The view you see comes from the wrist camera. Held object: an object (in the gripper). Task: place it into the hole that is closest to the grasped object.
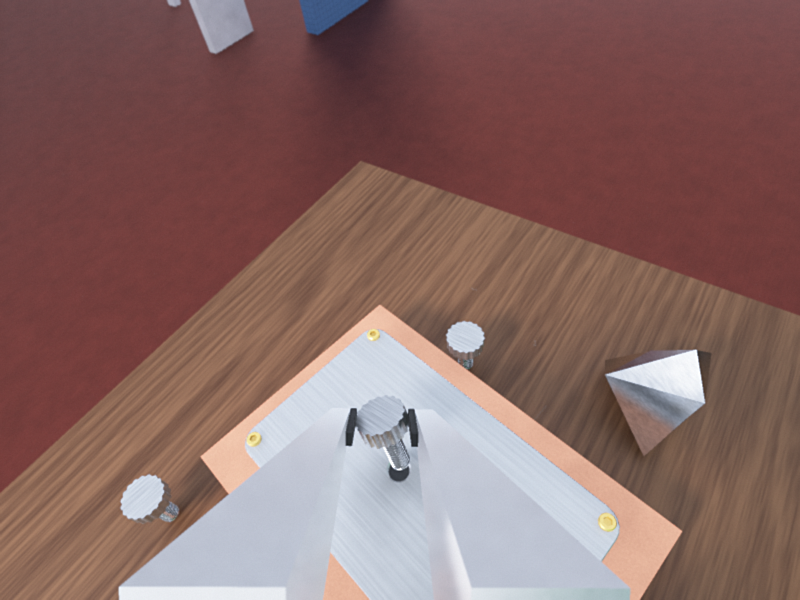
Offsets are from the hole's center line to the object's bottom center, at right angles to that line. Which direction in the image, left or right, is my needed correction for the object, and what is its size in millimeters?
Left, 1.9 mm
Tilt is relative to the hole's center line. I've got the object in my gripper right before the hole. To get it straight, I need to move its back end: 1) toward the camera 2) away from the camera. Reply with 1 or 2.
1
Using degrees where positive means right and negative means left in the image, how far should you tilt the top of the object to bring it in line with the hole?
6°
